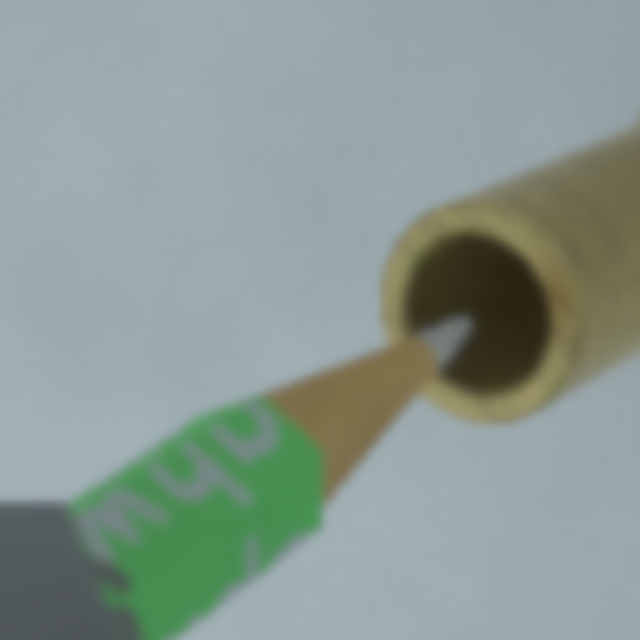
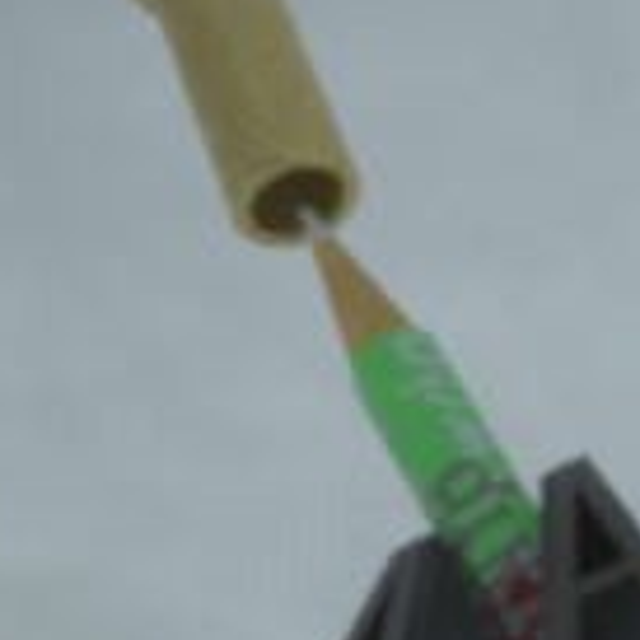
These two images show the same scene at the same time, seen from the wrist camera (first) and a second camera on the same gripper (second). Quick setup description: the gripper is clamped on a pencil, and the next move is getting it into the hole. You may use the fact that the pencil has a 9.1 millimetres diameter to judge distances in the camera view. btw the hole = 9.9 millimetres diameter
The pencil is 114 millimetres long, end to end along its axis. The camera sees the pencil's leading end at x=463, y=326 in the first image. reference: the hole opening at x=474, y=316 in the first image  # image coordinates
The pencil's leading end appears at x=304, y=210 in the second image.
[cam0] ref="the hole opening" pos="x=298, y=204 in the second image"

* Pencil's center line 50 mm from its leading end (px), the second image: x=529, y=597
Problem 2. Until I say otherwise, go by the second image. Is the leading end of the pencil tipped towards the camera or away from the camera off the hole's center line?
Away
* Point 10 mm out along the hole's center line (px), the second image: x=327, y=278
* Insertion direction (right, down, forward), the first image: [0.64, -0.35, 0.68]
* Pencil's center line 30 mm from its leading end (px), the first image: x=162, y=541
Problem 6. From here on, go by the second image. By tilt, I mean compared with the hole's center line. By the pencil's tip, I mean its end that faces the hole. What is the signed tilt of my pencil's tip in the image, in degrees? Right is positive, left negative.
-7°
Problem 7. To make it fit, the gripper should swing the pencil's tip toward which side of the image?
Right
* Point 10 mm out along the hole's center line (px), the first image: x=384, y=360
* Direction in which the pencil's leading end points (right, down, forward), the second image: [-0.45, -0.76, 0.47]
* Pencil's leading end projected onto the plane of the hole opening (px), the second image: x=301, y=202
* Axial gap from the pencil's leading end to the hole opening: 1.1 mm
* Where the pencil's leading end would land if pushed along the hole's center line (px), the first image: x=472, y=321
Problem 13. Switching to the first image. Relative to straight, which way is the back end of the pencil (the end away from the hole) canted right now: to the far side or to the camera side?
Far side
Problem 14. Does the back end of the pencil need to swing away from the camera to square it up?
No
